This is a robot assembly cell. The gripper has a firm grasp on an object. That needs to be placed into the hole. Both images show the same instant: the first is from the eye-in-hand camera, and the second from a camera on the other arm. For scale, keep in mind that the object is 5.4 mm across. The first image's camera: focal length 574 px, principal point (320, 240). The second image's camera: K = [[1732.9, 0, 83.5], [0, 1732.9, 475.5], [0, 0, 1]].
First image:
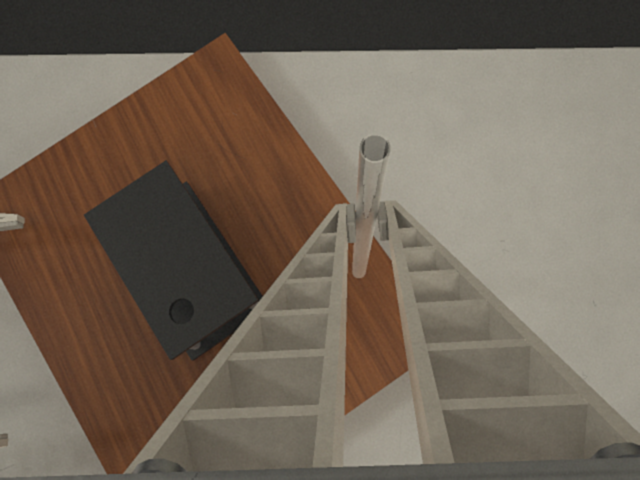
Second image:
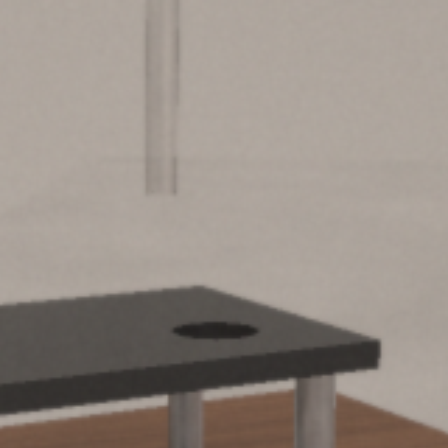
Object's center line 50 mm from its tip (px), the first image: (362, 246)
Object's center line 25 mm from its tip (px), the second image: (162, 36)
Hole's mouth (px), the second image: (215, 330)
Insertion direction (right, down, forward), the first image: [0.08, 0.21, 0.97]
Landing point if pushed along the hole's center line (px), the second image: (161, 240)
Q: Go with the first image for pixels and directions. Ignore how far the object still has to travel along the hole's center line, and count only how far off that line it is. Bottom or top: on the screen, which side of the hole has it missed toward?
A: top
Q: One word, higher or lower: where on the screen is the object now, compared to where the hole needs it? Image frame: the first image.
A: higher
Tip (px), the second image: (161, 193)
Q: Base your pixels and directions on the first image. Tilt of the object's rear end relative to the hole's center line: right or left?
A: Right
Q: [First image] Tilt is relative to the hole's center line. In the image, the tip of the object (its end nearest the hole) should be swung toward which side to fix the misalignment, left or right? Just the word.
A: right
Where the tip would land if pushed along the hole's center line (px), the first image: (359, 274)
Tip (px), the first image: (358, 271)
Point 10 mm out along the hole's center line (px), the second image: (216, 250)
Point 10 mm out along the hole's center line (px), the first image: (173, 308)
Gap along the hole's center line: 7.8 mm
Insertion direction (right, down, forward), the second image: [0.01, 0.96, 0.28]
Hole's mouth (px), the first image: (181, 311)
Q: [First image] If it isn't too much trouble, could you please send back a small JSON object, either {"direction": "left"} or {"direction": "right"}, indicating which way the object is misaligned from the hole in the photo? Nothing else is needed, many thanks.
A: {"direction": "right"}
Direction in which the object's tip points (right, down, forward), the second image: [0.01, 0.97, 0.25]
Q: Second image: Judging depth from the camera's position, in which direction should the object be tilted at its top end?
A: Toward the camera's position
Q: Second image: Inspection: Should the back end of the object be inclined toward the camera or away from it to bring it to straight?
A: The back end should be inclined 2° toward the camera.
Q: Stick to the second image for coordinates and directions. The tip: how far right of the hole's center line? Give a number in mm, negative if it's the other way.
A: -7.7
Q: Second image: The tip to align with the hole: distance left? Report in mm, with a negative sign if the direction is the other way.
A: -7.7
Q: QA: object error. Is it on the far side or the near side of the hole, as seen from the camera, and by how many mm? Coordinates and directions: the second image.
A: Far side, 75.7 mm
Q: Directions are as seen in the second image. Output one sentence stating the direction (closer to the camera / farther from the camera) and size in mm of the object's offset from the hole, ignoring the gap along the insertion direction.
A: The object is 75.7 mm farther from the camera.
